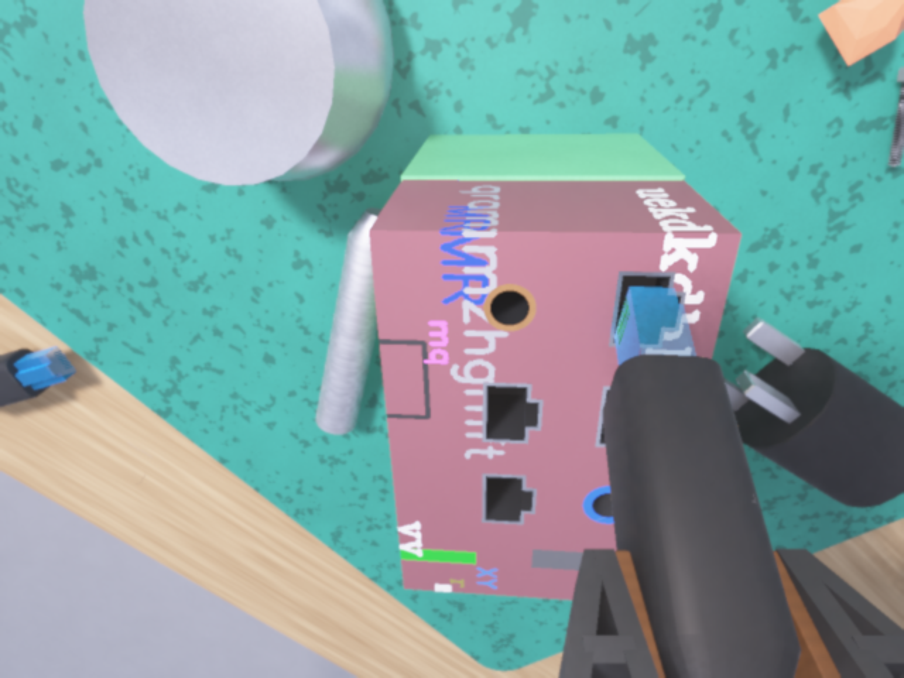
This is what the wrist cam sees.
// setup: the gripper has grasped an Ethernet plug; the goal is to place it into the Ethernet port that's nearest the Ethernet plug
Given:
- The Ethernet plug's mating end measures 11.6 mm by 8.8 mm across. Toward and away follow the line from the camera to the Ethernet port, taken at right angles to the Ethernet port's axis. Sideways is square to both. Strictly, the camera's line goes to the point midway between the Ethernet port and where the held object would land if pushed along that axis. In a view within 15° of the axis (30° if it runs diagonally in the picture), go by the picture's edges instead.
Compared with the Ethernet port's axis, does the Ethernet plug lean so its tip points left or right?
Right
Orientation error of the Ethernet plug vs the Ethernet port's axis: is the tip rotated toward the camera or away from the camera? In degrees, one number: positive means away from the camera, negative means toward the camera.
-18
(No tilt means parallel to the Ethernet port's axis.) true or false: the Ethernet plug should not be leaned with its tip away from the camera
false
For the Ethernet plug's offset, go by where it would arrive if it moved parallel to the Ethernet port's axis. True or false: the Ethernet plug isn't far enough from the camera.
True
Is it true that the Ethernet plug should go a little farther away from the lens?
Yes
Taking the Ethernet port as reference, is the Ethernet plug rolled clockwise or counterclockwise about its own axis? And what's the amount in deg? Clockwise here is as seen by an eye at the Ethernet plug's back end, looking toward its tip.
Clockwise, 2°
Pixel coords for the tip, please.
(642, 312)
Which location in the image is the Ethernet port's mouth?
(640, 310)
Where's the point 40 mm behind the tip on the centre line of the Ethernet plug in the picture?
(691, 574)
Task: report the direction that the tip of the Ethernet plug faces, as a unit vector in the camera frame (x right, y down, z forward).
[0.08, -0.76, 0.64]
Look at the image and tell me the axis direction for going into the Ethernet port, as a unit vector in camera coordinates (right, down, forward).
[0.09, -0.49, 0.87]
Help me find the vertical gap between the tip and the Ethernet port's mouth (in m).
0.0021 m
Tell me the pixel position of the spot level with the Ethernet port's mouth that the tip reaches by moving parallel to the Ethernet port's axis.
(640, 306)
